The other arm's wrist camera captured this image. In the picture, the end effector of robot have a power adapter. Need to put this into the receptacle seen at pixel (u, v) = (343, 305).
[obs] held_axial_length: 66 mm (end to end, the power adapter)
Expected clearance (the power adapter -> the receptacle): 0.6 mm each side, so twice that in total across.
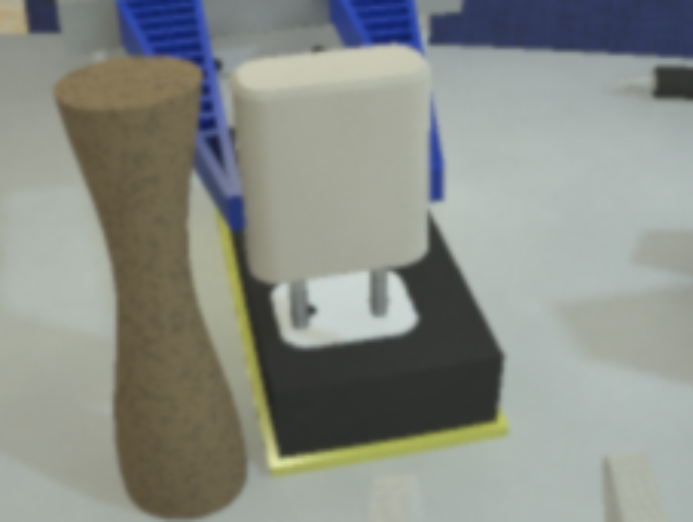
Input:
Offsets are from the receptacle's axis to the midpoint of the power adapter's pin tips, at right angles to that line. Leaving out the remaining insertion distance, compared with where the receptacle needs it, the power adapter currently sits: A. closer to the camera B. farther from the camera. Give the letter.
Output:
A
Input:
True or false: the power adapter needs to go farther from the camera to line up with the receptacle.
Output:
True
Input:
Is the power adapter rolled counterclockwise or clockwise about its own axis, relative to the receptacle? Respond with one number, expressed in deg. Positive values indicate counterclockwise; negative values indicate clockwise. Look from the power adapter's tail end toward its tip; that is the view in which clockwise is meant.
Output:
0
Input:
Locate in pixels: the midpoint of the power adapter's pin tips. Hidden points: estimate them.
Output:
[340, 319]
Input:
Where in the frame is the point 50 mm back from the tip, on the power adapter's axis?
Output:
[332, 135]
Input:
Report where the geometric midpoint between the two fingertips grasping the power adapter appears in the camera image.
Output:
[338, 199]
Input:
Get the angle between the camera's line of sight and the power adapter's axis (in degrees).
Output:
50°
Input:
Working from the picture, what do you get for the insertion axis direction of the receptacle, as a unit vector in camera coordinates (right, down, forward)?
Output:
[-0.02, 0.86, 0.51]
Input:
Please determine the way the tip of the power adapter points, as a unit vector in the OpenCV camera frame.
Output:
[-0.01, 0.86, 0.52]
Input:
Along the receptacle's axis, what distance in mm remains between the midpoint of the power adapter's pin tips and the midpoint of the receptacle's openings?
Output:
11.4 mm
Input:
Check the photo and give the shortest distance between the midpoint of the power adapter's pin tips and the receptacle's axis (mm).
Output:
19.4 mm
